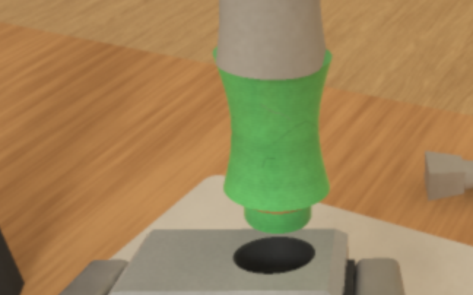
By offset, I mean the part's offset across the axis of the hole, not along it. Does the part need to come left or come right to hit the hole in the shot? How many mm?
Left, 1.3 mm

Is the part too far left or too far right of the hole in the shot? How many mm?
Right, 1.3 mm

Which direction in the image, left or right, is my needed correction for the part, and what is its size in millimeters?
Left, 1.3 mm

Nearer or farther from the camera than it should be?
farther

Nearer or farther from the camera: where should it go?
nearer

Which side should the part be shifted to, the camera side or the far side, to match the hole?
The camera side, 4.8 mm.

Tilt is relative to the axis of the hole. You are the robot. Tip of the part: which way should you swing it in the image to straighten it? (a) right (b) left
a

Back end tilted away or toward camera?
toward

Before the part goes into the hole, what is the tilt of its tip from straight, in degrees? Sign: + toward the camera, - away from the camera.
-5°
